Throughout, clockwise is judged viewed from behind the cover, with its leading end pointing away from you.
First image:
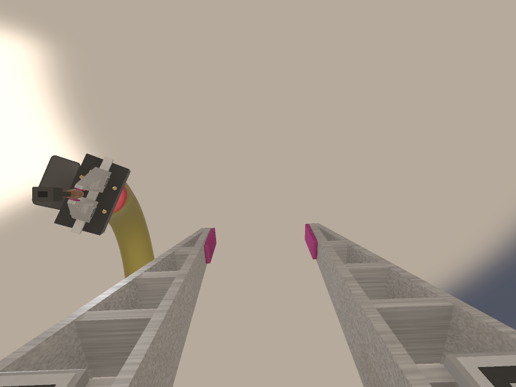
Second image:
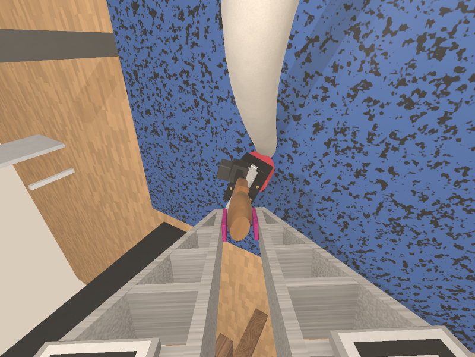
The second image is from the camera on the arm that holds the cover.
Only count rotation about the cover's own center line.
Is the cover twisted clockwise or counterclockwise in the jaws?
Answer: Clockwise
